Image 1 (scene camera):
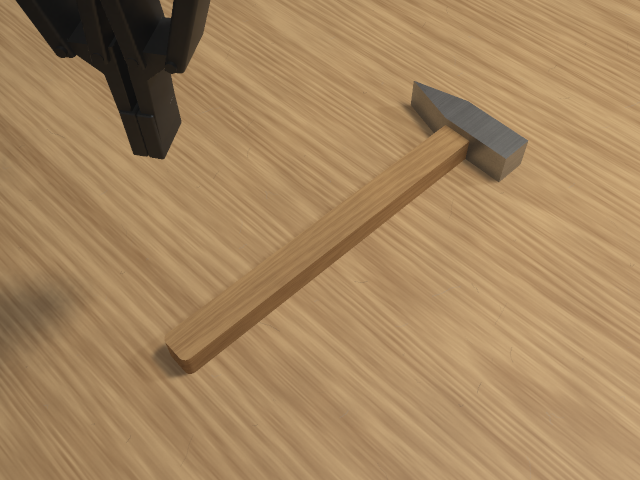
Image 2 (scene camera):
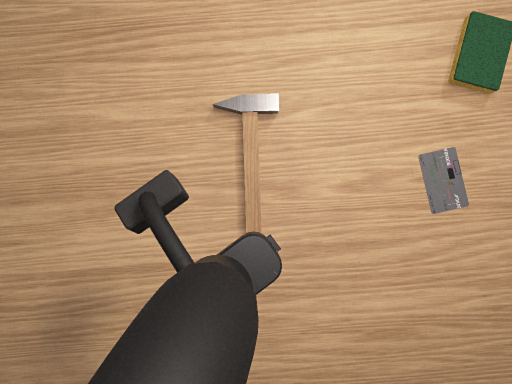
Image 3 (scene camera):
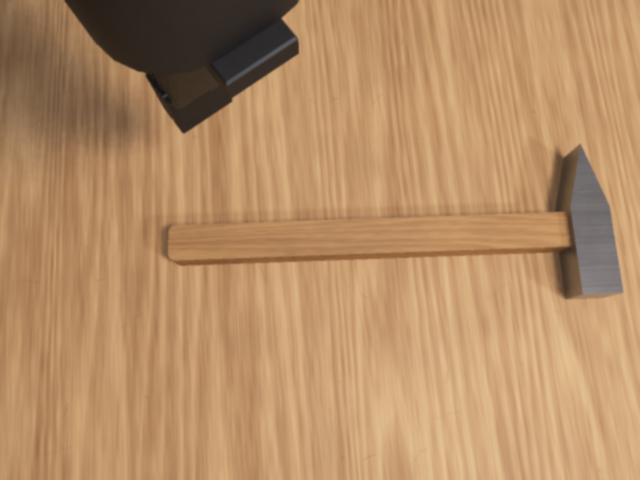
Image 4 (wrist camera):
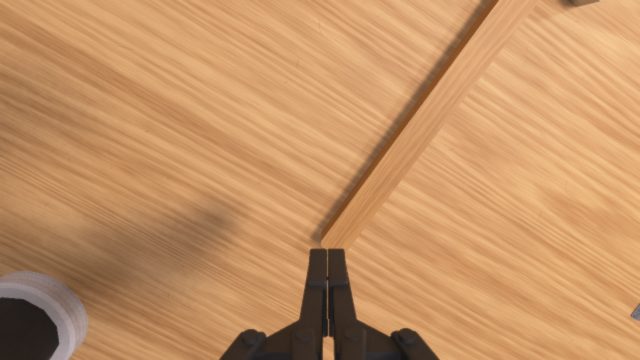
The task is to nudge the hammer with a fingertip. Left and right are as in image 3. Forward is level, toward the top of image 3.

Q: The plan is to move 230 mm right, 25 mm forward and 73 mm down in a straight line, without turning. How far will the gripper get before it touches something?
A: All the way
